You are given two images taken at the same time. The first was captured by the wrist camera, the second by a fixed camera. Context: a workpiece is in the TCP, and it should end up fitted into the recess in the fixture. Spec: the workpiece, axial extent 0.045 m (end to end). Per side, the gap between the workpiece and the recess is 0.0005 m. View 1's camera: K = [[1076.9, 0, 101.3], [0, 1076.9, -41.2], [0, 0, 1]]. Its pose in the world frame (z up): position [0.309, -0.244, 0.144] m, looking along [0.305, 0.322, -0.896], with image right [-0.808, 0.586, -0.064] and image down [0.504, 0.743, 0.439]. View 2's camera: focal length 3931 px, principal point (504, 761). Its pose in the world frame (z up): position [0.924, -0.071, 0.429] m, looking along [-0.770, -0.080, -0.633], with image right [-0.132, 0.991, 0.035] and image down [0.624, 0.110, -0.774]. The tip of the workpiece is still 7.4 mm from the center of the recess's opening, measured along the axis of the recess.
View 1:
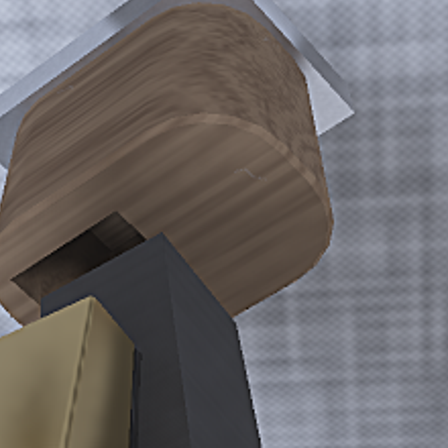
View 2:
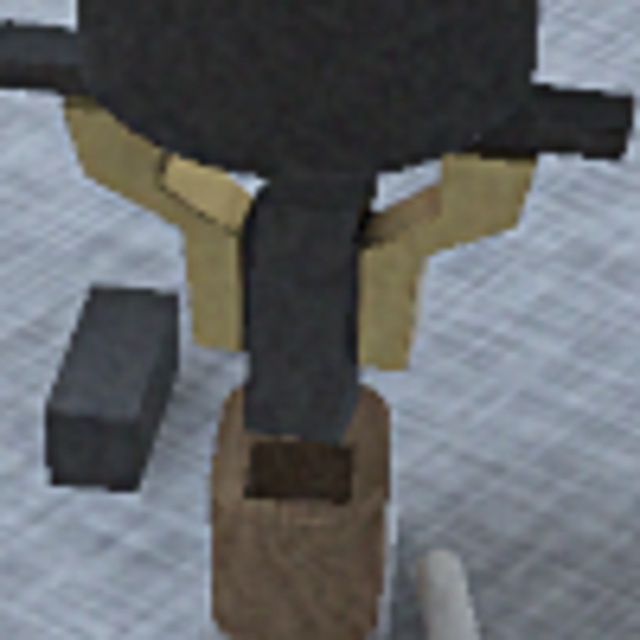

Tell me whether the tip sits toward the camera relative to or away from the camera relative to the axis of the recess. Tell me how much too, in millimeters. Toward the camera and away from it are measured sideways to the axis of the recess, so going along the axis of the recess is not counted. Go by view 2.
Away, 5.8 mm
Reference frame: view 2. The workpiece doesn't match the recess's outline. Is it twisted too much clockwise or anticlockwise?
clockwise
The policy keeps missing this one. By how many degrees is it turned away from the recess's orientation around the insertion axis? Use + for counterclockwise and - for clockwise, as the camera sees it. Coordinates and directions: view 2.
-8°
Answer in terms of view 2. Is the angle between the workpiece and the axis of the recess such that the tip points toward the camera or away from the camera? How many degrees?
Toward, 5 deg
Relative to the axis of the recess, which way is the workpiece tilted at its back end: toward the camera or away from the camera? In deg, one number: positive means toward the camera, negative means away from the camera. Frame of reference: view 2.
-5
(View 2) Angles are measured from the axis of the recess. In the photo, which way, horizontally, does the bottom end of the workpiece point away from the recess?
Left
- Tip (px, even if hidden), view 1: (139, 308)
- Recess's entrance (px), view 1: (109, 289)
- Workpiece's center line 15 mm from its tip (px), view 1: (149, 405)
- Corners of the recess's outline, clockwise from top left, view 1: (10, 279), (116, 210), (208, 298), (102, 361)
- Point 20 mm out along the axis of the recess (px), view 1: (98, 414)
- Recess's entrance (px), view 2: (300, 471)
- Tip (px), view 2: (301, 416)
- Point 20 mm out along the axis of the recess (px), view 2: (300, 374)
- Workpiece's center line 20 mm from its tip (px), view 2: (308, 314)
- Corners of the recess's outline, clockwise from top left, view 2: (252, 438), (357, 443), (349, 504), (242, 499)
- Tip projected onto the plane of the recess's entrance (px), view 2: (301, 452)
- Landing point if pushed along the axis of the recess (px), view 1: (141, 266)
